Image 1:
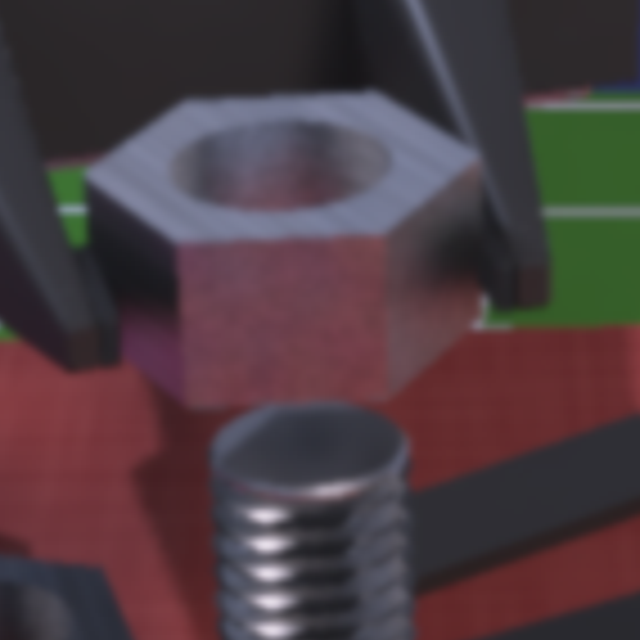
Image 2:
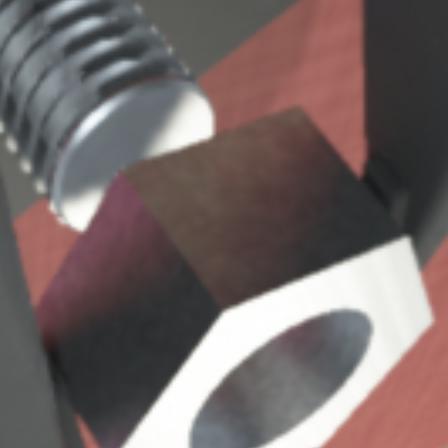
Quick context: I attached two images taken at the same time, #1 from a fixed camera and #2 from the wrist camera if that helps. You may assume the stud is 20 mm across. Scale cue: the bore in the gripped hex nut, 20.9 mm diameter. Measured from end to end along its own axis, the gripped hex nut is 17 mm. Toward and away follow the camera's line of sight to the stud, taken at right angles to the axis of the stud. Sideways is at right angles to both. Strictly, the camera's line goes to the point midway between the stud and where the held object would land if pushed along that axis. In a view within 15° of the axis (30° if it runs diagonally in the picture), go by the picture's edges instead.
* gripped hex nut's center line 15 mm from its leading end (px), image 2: (269, 373)
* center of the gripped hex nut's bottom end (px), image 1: (286, 328)
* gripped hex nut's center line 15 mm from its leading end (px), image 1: (281, 184)
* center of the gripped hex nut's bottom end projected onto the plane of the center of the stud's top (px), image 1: (291, 446)
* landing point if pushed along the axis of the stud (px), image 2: (123, 172)
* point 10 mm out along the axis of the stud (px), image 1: (305, 351)
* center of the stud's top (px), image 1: (309, 443)

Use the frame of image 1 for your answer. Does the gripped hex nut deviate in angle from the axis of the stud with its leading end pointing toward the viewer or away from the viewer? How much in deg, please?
0°
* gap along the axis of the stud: 12.7 mm

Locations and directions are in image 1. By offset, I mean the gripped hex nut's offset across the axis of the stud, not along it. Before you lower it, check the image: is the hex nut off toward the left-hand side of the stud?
Yes

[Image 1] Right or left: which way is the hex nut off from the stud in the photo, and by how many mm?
Left, 1.7 mm
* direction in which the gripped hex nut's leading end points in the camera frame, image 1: [0.09, 0.86, 0.50]
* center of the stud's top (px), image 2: (137, 164)
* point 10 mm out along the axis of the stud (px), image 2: (188, 233)
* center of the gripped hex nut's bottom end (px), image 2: (187, 261)
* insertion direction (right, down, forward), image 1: [0.09, 0.86, 0.50]

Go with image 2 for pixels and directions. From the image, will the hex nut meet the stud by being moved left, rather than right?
No

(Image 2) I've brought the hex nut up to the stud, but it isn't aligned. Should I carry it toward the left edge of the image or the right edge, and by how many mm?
The right edge, 1.7 mm
